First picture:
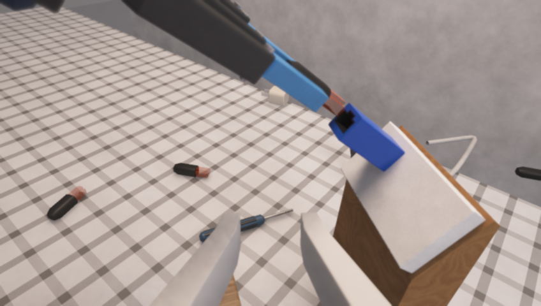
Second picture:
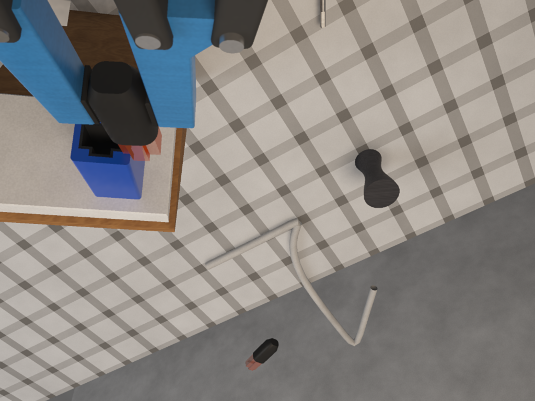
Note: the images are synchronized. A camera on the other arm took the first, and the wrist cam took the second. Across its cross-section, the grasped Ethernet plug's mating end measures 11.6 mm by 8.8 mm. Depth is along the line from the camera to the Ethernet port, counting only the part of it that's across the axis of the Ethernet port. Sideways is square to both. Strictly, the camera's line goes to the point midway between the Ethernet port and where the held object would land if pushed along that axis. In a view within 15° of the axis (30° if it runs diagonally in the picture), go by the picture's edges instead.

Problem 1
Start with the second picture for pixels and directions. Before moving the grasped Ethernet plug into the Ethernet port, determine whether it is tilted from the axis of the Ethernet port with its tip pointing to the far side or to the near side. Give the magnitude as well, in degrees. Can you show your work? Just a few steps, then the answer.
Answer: If it were straight, the grasped Ethernet plug would be seen about 21° from end-on
It's seen about 23° from end-on
Its back end leans 23 - 21 = 2° to the far side, so its tip points to the near side
Answer: 2 degrees to the near side

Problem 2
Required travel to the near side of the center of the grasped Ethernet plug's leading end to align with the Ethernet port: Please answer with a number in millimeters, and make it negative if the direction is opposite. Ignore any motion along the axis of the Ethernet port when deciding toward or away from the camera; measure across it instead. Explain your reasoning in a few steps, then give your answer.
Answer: The second picture: tip at (142, 144), Ethernet port at (102, 136)
The first picture: tip at (337, 107), Ethernet port at (344, 121)
Let g be the gap along the axis, d the offset away from the second picture's camera, and s the offset to the right in the second picture
s ≈ 11.0 mm
In the second picture it looks -6.5 mm out along the axis: 0.39 g + 0.92 d - 0.07 s = -6.5
In the first picture it looks 8.1 mm out along the axis: 0.78 g - 0.13 d + 0.62 s = 8.1
Solving: g = 0.6 mm, d = -6.5 mm
Answer: -6.5

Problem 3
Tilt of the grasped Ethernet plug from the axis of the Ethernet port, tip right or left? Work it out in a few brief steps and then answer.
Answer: Tip at (142, 144)
30 mm back along its center line: (123, 103)
If it were straight, that would be at (133, 104)
The difference has a component of 9.0 px left
At about 3.9 px/mm, that's 9.0 / 3.9 = 2.3 mm
Its back end leans asin(2.3 / 30) = 4° that way, so its tip points right
Answer: right

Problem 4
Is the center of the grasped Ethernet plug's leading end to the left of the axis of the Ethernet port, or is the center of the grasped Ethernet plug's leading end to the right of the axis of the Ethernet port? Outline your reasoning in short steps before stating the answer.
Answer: Tip at (142, 144), Ethernet port at (102, 136)
Gap along the axis ≈ 0.6 mm
Pushed straight in, it lands at (143, 145)
Its miss has a component of 35.4 px right
Scale that way ≈ 3.24 px/mm
Offset = 35.4 / 3.24 = 10.9 mm
Answer: right
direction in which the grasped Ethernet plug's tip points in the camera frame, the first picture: [0.72, 0.37, 0.59]
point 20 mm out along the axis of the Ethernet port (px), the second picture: (91, 110)
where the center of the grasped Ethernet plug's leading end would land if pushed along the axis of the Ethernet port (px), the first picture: (338, 108)

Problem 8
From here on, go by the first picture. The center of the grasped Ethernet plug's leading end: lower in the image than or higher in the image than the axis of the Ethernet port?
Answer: higher
